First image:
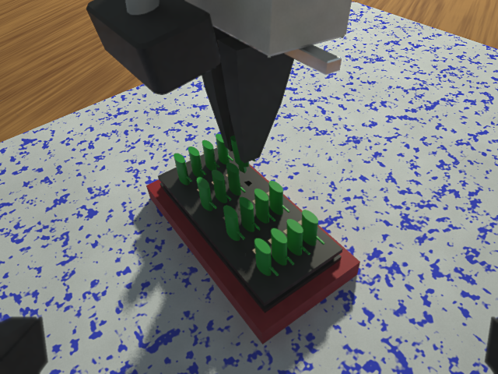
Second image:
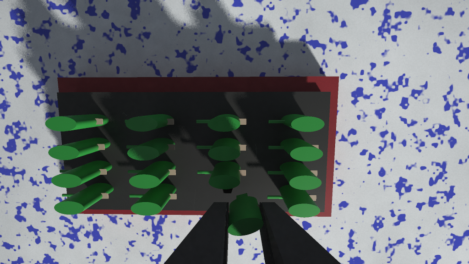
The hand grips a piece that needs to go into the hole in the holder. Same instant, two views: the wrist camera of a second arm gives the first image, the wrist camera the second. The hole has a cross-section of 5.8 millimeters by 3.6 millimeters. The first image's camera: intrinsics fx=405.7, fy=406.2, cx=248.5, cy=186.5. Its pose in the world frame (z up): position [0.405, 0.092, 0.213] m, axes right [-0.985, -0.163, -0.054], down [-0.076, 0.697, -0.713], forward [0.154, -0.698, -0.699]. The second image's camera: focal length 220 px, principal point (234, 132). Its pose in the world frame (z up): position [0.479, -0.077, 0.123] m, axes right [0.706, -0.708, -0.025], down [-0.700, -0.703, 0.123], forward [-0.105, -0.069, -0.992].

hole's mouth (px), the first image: (248, 183)
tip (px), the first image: (243, 170)
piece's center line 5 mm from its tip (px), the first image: (242, 165)
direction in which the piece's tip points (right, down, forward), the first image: [0.13, 0.69, 0.71]
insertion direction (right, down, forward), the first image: [0.05, 0.71, 0.70]
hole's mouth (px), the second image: (227, 189)
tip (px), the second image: (242, 197)
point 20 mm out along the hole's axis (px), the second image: (224, 209)
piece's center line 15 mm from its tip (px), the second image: (244, 211)
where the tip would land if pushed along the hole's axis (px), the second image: (242, 192)
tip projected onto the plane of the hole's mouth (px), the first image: (244, 176)

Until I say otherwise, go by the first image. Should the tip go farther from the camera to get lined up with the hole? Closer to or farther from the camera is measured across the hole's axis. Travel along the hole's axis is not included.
no

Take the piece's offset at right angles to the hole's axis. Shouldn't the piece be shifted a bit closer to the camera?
Yes

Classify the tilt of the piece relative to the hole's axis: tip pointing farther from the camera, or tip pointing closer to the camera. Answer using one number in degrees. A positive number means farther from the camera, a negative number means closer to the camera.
1

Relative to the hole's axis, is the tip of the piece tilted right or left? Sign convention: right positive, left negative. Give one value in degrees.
4
